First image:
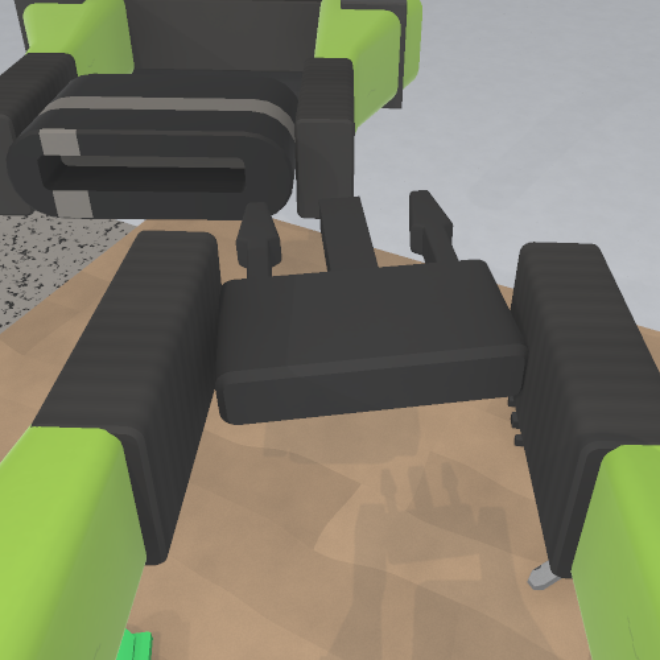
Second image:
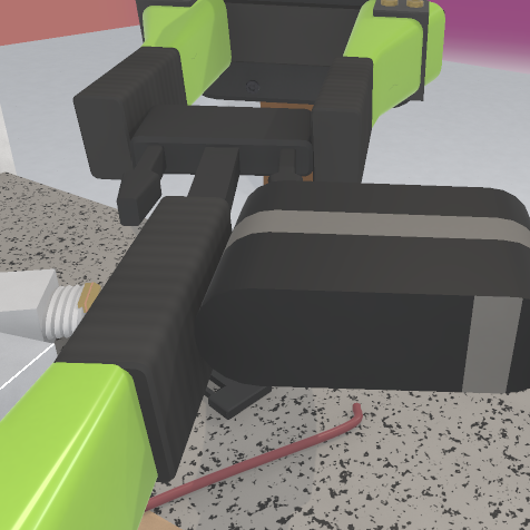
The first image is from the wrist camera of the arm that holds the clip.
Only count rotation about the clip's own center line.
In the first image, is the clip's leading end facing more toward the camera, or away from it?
away

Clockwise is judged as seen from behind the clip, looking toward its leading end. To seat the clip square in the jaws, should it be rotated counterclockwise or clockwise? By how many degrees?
2° clockwise

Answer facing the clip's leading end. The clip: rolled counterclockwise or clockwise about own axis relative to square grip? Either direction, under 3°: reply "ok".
ok

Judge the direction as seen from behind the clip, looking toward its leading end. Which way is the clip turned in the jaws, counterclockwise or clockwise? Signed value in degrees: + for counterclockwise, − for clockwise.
2

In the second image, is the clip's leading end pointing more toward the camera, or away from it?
toward

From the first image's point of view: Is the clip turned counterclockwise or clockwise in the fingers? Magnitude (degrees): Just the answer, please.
2° counterclockwise
